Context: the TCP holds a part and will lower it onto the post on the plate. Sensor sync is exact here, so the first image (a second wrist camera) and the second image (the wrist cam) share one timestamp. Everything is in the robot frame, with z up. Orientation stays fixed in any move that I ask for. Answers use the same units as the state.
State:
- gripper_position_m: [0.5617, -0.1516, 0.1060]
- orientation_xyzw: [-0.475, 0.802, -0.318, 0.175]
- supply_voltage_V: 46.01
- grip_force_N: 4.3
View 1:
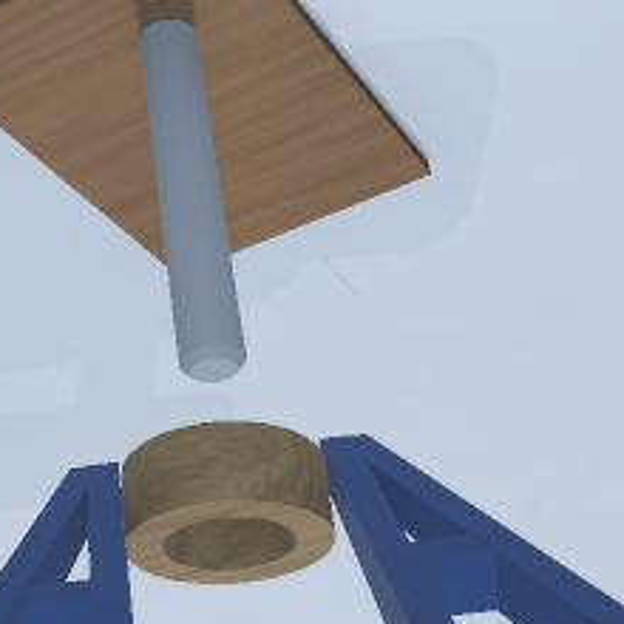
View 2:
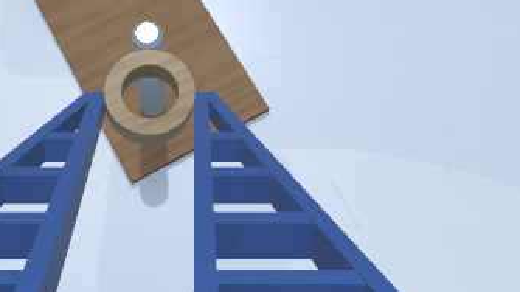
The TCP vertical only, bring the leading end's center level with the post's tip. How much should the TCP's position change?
[0.0000, 0.0000, -0.0266]
